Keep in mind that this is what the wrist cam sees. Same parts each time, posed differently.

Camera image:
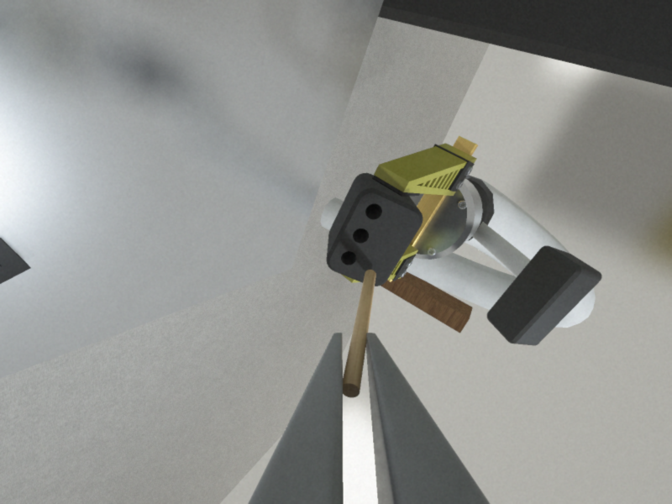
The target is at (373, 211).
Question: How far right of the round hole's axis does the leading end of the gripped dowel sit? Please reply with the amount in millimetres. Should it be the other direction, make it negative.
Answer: -5.9
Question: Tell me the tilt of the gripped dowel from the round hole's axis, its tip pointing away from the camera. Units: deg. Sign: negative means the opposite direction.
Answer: 5
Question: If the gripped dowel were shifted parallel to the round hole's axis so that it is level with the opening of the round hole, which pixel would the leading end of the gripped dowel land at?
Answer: (369, 270)

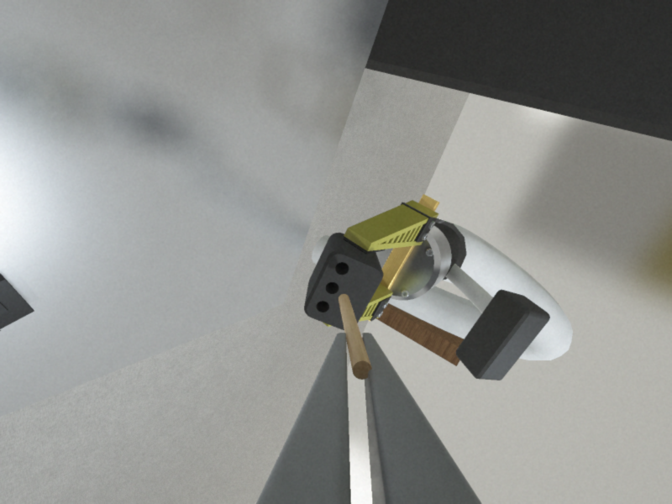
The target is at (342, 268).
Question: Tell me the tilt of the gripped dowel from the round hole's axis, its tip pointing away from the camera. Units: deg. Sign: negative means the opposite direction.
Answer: 13
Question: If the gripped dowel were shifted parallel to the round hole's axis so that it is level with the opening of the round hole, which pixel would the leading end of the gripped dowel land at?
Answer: (342, 282)

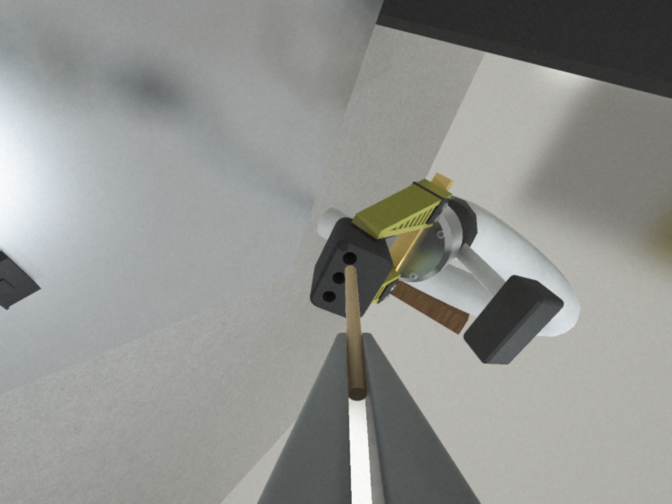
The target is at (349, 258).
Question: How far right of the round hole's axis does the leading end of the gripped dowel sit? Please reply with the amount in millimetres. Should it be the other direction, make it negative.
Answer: 0.0
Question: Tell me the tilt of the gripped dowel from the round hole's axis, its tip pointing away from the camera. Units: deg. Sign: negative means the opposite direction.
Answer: 0
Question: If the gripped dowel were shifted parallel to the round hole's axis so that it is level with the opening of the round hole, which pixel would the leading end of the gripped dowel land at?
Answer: (349, 258)

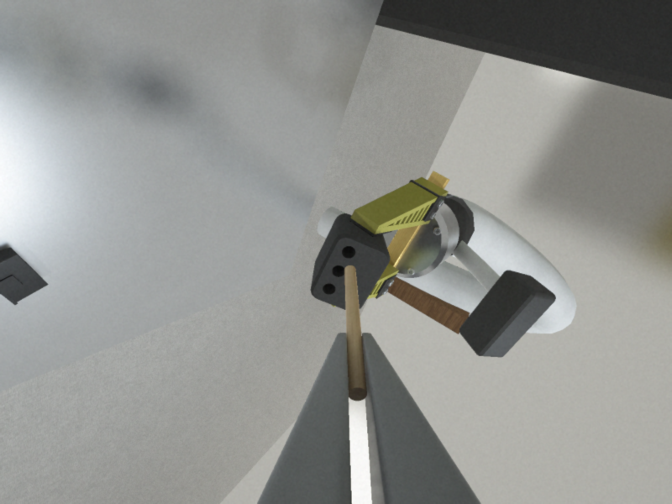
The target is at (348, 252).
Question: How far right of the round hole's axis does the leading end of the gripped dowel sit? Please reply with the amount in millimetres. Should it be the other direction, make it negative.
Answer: 0.2
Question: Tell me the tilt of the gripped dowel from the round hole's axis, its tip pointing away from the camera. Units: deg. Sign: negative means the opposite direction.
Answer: 0
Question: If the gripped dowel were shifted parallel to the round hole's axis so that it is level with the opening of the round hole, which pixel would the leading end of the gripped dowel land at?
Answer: (349, 251)

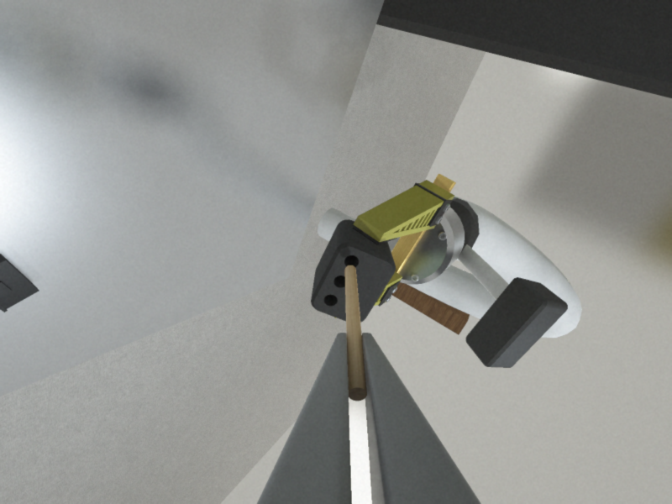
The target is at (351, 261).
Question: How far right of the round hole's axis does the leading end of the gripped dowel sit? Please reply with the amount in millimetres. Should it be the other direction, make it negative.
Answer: -0.7
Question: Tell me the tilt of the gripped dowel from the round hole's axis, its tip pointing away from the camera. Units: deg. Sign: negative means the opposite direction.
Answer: 0
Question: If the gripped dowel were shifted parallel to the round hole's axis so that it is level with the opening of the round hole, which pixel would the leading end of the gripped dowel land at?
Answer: (349, 261)

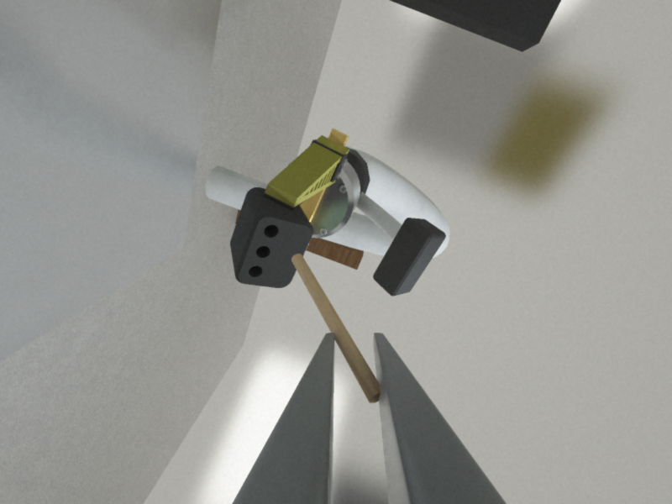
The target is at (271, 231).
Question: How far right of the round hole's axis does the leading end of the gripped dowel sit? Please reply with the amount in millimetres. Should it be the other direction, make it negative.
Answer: 4.9
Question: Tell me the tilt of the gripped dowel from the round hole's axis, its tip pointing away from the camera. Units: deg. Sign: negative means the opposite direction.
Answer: -4
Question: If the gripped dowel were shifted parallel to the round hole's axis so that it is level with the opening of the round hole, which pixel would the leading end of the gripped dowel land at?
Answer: (284, 229)
